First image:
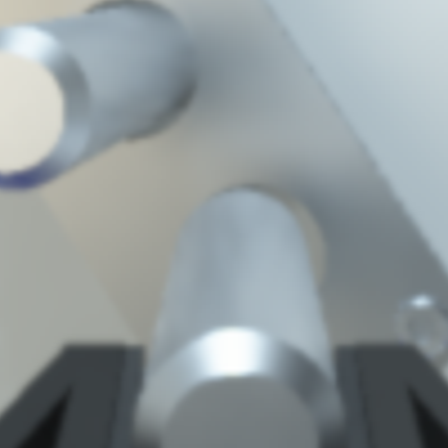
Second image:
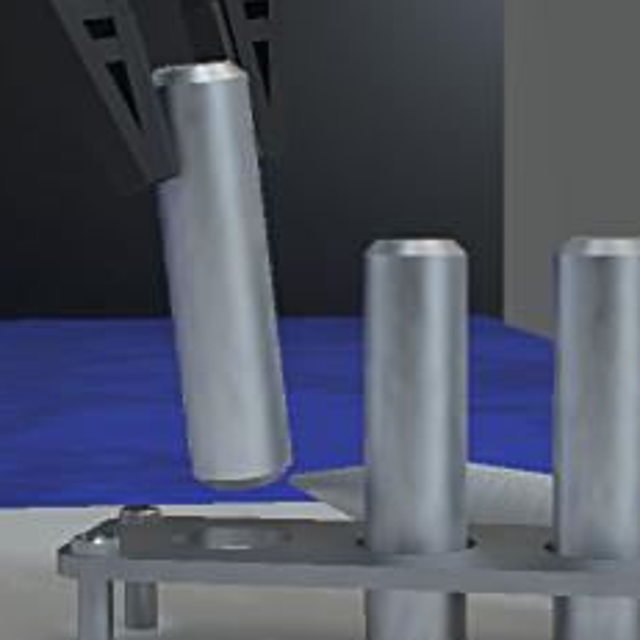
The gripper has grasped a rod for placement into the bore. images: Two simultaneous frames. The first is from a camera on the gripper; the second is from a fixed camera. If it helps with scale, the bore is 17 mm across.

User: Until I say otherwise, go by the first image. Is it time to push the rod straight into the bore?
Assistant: Not yet. Swing the rod's back end 9 degrees left, pivoting on its tip. Shift the rod 2 mm toward the bottom of the picture. Then slide it straight in.

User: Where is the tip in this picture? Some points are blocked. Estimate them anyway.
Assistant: (240, 253)

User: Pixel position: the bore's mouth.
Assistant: (252, 257)

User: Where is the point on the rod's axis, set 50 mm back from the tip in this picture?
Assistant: (240, 403)

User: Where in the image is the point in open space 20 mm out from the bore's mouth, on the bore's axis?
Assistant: (222, 301)

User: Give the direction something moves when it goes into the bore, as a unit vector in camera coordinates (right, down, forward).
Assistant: [0.14, 0.00, 0.99]

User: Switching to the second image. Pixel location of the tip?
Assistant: (243, 479)

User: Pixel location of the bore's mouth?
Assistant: (232, 537)

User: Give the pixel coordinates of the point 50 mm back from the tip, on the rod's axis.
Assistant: (201, 132)

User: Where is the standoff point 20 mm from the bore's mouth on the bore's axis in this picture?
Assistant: (231, 400)

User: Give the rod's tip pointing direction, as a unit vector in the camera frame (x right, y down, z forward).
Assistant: [0.11, 0.98, 0.17]

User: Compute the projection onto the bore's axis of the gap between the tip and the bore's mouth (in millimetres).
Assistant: 9 mm

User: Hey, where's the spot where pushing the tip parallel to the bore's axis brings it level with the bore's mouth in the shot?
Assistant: (244, 540)

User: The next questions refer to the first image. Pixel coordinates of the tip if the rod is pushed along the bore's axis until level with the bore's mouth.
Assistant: (252, 236)

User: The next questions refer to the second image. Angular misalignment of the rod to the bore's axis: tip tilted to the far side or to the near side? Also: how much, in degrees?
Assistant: far side, 7 degrees

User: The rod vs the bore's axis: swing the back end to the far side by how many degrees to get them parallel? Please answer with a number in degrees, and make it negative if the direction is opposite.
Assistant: 7
